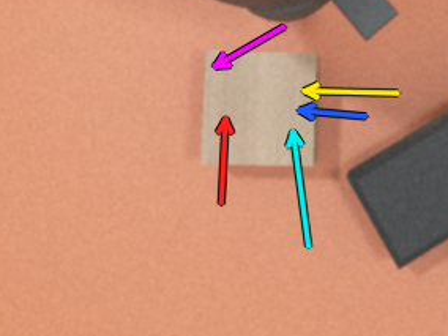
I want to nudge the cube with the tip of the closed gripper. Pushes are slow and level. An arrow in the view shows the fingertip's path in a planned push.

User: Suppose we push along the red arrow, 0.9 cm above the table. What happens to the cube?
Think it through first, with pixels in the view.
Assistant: The push goes from [221, 203] to [225, 119].
In the view, it goes mostly up.
The center of mass is at [264, 107].
The push's line passes left of the center of mass.
Pushing up, left of the center of mass, turns it clockwise.
Answer: It slides, and turns clockwise by about 35° (seen from above).
